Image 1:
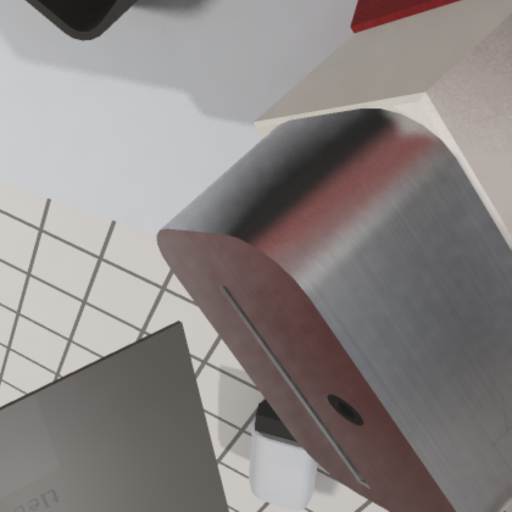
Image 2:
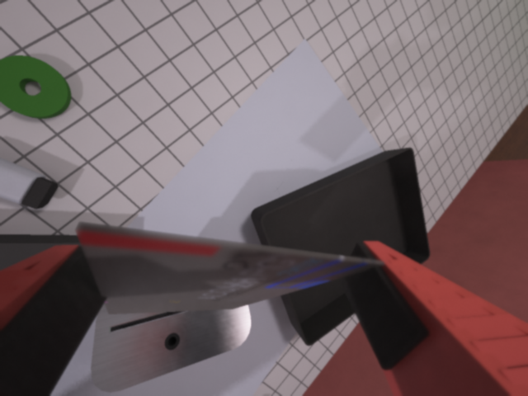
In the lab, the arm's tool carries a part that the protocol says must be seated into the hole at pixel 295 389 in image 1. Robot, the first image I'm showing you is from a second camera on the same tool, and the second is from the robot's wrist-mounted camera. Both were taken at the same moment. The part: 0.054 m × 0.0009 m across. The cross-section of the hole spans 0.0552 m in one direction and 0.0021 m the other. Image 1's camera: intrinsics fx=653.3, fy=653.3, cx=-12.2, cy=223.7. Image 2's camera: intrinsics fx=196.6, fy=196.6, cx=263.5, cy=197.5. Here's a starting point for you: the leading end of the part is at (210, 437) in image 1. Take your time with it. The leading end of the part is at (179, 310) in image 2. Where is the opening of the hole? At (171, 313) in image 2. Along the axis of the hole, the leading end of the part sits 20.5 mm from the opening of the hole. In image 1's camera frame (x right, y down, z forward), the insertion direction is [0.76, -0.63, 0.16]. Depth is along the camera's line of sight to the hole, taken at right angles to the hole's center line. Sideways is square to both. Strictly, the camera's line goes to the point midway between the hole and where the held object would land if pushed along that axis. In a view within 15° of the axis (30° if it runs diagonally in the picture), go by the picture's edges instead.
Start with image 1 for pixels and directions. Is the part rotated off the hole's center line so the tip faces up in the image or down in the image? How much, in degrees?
Down, 14°

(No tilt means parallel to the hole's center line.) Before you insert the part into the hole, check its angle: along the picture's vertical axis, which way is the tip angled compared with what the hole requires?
Down

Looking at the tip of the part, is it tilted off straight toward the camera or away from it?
Away

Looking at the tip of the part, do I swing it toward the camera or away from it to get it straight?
Toward

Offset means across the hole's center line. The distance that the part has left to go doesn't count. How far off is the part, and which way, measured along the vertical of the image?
4.5 mm toward the top

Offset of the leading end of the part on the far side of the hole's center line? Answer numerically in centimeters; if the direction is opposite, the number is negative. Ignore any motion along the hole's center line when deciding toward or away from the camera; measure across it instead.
-0.43

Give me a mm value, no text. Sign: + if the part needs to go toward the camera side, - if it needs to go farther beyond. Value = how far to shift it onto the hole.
-4.3

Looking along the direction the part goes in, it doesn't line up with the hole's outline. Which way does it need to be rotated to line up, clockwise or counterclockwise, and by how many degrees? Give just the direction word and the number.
counterclockwise 12

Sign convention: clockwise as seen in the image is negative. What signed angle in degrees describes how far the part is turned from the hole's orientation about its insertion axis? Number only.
-12
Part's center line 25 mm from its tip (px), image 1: (98, 497)
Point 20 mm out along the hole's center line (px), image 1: (227, 457)
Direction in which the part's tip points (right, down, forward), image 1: [0.90, -0.38, 0.20]
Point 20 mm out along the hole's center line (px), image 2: (165, 312)
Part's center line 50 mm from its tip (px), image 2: (216, 291)
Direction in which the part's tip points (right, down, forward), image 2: [-0.51, 0.51, 0.69]
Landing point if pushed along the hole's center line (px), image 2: (183, 311)
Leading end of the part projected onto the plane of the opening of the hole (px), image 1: (282, 367)
